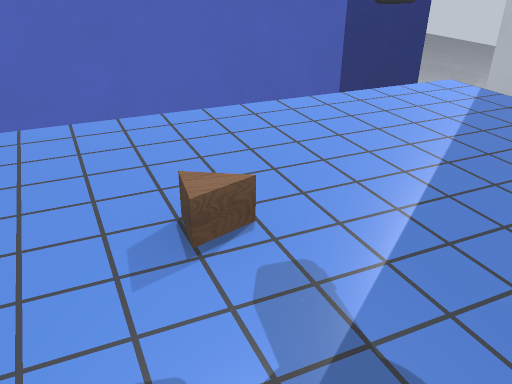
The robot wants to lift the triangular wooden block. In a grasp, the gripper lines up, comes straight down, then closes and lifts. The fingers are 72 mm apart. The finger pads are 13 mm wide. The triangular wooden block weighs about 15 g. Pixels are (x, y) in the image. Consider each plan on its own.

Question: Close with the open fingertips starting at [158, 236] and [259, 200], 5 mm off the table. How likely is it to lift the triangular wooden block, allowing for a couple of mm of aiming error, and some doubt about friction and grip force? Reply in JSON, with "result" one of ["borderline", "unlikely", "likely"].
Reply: {"result": "borderline"}

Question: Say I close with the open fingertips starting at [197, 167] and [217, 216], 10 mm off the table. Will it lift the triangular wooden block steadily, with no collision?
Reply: No

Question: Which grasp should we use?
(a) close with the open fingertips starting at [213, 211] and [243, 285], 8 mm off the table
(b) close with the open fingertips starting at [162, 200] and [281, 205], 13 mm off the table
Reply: (b)

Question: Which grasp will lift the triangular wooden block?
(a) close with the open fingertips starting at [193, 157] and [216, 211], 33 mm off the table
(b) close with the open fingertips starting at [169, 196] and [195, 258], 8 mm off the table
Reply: (b)
